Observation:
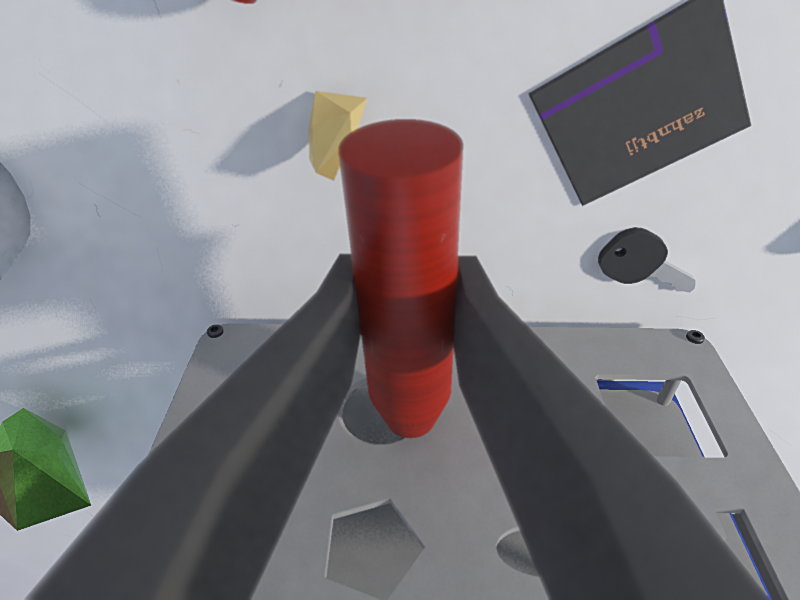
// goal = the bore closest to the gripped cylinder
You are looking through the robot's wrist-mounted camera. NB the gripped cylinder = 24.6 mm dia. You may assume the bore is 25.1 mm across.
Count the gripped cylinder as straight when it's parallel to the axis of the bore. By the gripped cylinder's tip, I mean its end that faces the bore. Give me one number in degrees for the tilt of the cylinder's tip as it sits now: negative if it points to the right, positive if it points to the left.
-1.7°

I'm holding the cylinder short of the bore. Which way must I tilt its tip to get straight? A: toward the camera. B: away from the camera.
A

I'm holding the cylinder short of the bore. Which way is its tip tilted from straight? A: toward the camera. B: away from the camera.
B

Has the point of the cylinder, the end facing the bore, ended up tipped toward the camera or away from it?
Away from it

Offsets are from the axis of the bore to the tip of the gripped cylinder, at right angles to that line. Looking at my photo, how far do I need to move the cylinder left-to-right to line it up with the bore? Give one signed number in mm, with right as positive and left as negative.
-10 mm

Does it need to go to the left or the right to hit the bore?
left

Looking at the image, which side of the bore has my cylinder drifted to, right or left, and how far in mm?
Right, 10 mm

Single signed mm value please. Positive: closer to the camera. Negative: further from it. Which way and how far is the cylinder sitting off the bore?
5

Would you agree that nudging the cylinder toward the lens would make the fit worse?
Yes
